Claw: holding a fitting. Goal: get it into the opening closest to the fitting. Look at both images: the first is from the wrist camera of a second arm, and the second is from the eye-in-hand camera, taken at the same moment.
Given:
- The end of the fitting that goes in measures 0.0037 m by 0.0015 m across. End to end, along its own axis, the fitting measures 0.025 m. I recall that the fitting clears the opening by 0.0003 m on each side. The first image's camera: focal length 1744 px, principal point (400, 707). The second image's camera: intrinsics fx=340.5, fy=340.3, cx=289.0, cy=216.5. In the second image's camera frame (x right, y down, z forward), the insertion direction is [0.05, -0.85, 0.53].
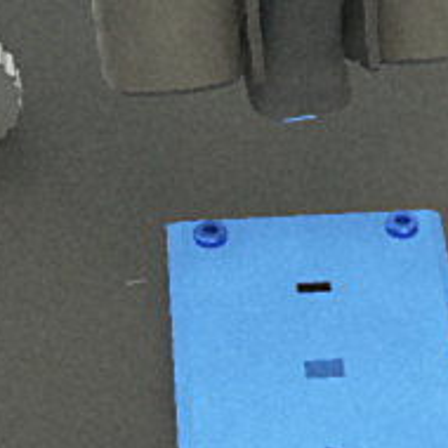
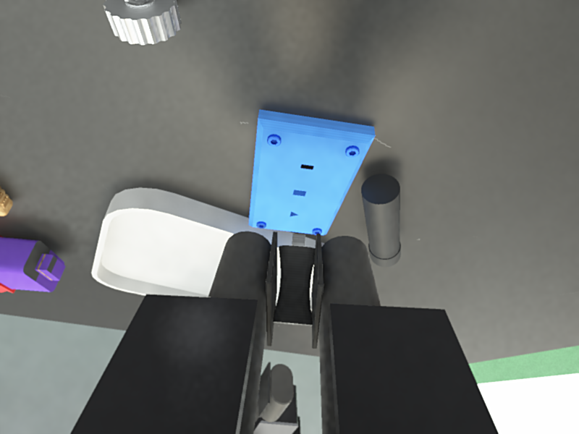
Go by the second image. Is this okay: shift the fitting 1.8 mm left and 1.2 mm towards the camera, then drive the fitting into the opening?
Not yet. That move goes the wrong way. Swing the fitting's rear end 2° right and 13° towards the camera, pivoting on its tip. Twist it 8° clockwise, as seen from its rear end. Shift the fitting 1.8 mm right and 1.2 mm towards the camera. Then slide it straight in.

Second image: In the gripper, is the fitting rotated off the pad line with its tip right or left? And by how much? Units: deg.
right, 2°
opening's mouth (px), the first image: (313, 287)
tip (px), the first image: (298, 114)
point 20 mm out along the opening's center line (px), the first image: (311, 146)
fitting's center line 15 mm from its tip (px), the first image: (298, 10)
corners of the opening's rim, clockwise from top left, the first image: (296, 282), (330, 281), (331, 291), (297, 293)
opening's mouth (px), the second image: (307, 167)
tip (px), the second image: (299, 234)
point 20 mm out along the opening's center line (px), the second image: (305, 218)
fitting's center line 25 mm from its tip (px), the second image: (292, 322)
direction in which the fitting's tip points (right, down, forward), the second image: [0.08, -0.94, 0.32]
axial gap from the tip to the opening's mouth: 25.1 mm
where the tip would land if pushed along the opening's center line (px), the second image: (301, 169)
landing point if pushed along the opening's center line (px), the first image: (302, 295)
